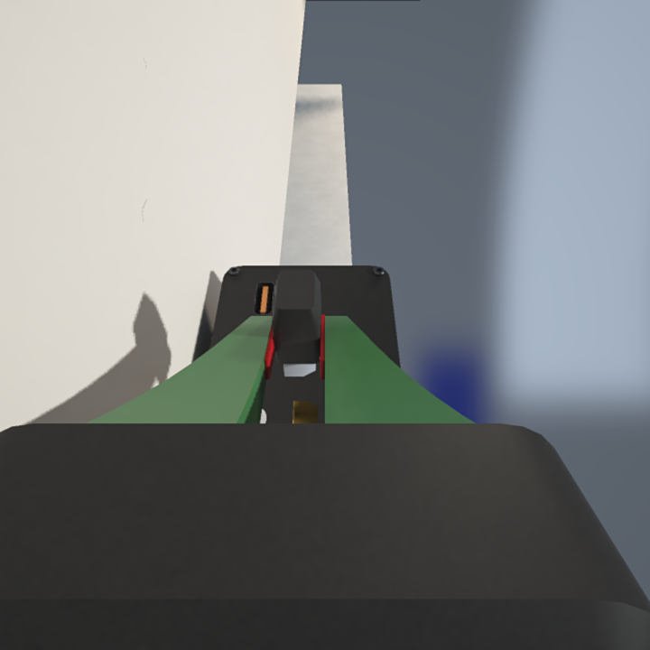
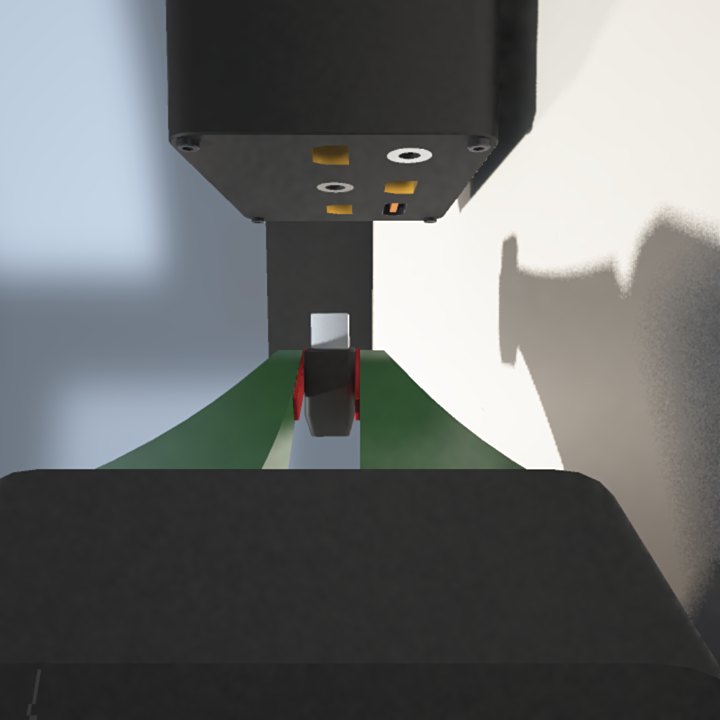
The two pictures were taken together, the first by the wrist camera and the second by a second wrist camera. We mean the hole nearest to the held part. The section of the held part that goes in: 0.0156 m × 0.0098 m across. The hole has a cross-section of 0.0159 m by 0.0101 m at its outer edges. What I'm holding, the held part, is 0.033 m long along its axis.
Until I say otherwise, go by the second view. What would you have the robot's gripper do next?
It's lined up and straight, so push it straight in.
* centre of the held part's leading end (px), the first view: [300, 357]
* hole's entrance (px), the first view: [305, 418]
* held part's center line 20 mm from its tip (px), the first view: [298, 318]
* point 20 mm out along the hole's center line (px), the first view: [303, 392]
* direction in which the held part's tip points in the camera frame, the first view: [0.00, 0.63, 0.78]
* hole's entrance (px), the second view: [329, 155]
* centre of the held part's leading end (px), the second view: [330, 313]
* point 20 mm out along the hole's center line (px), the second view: [330, 230]
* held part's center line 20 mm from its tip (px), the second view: [331, 385]
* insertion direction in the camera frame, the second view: [0.00, -1.00, -0.06]
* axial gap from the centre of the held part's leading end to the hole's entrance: 42.7 mm
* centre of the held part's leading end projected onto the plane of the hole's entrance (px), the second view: [330, 155]
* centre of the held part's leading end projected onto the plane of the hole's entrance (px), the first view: [305, 418]
